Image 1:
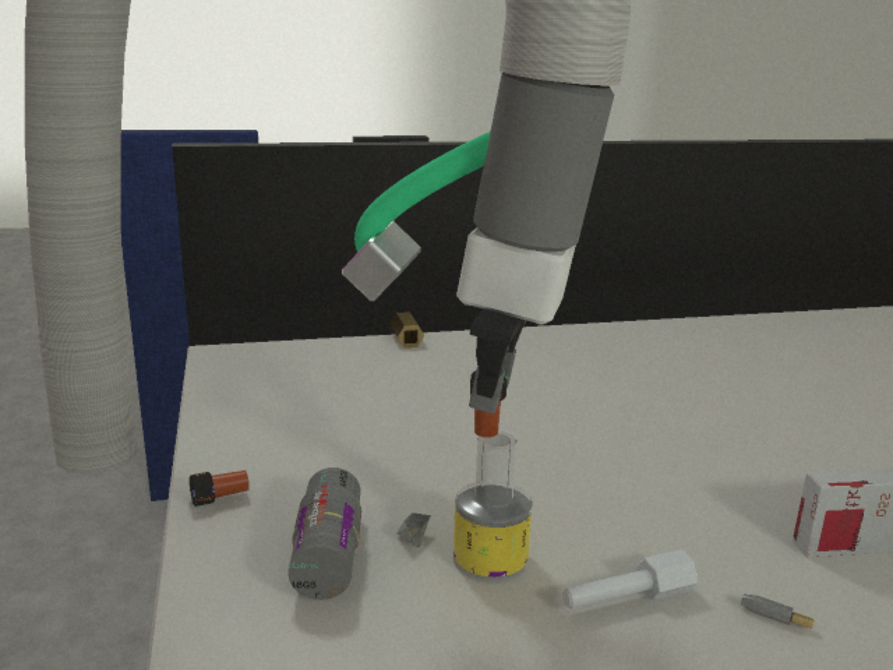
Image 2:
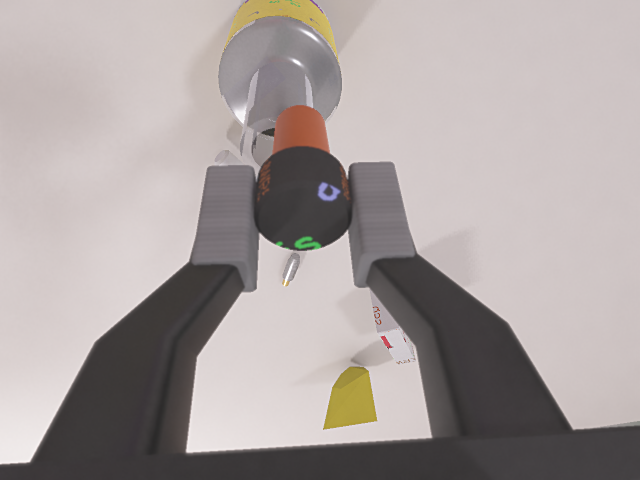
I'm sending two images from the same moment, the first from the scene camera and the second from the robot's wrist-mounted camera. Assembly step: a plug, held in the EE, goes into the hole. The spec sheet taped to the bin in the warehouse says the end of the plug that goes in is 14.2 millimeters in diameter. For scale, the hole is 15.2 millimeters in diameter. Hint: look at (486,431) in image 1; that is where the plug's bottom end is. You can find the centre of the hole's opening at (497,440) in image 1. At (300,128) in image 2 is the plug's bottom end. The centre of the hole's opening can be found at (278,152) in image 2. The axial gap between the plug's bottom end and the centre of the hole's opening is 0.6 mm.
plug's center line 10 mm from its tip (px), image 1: (487,415)
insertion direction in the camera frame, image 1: [-0.03, 0.93, 0.37]
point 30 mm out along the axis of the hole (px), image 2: (275,230)
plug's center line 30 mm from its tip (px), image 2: (303,206)
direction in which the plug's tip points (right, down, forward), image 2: [-0.05, -0.75, 0.66]
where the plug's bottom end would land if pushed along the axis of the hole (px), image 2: (300,127)
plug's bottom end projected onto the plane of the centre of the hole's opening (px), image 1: (486,432)
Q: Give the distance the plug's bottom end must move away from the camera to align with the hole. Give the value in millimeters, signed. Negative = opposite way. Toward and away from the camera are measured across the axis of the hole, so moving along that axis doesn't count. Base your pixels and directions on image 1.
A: -7.7
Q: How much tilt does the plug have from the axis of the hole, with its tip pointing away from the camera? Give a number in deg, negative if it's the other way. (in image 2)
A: 0.0
